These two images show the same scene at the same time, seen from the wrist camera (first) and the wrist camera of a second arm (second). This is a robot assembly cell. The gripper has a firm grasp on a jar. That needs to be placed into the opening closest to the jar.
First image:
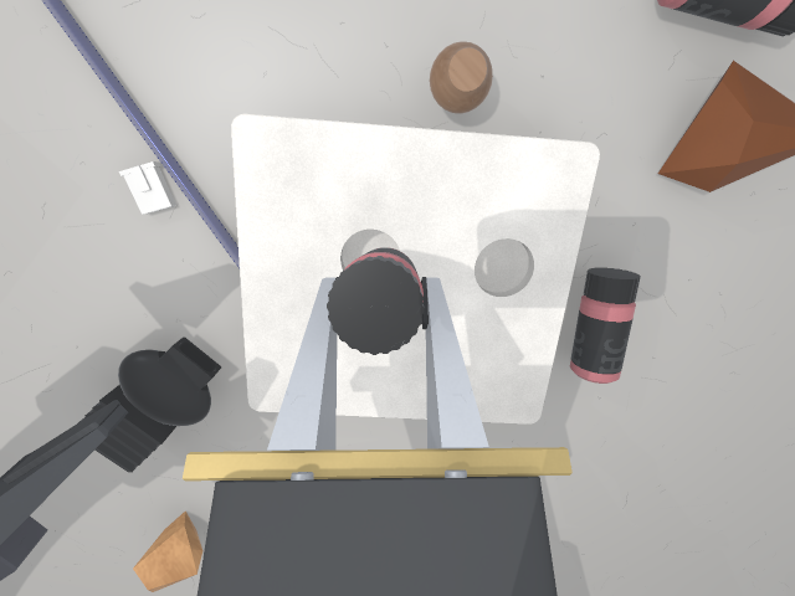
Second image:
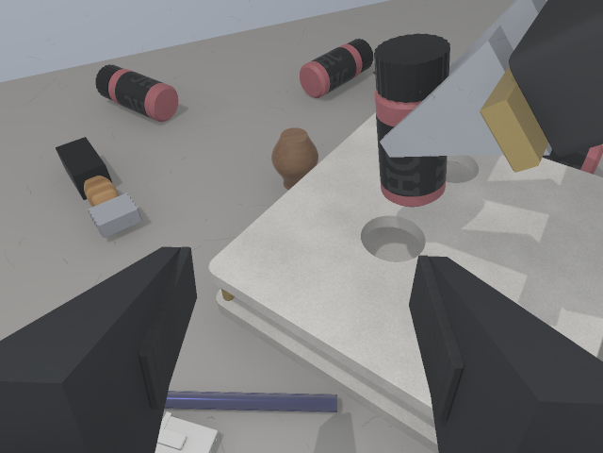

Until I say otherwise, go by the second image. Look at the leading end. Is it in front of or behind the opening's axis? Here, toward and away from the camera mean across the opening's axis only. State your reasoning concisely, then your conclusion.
The second image: leading end at [412, 190], opening at [392, 237]
The first image: leading end at [385, 279], opening at [371, 259]
Let g be the gap along the axis, d the offset away from the second image's camera, and s the offset to the right in the second image
s ≈ 4.2 mm
In the second image it looks 19.2 mm out along the axis: 0.7 g + 0.71 d - 0.01 s = 19.2
In the first image it looks 6.8 mm across the axis (right is positive): 0.88 d + 0.48 s = 6.8
Solving: g = 22.0 mm, d = 5.4 mm
Answer: Behind

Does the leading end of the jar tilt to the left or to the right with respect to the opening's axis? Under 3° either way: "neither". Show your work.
Leading end at [412, 190]
50 mm back along its center line: [411, 64]
If it were straight, that would be at [436, 66]
The difference has a component of 25.3 px to the left
At about 3.3 px/mm, that's 25.3 / 3.3 = 7.7 mm
Its back end leans asin(7.7 / 50) = 9° that way, so its leading end points to the right
Answer: Right

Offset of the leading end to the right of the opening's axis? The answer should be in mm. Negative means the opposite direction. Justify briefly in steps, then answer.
Leading end at [412, 190], opening at [392, 237]
Gap along the axis ≈ 22.0 mm
Pushed straight in, it lands at [404, 230]
Its miss has a component of 10.4 px to the right
Scale that way ≈ 2.48 px/mm
Offset = 10.4 / 2.48 = 4.2 mm
Answer: 4.2

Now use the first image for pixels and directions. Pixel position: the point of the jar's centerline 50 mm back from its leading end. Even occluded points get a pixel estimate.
[376, 303]

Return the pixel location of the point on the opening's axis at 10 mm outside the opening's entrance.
[370, 265]

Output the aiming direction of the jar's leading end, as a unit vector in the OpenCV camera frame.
[0.01, -0.17, 0.99]

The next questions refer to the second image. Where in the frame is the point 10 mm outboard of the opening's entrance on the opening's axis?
[395, 220]

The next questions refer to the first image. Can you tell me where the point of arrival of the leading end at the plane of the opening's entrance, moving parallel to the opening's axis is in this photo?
[385, 265]
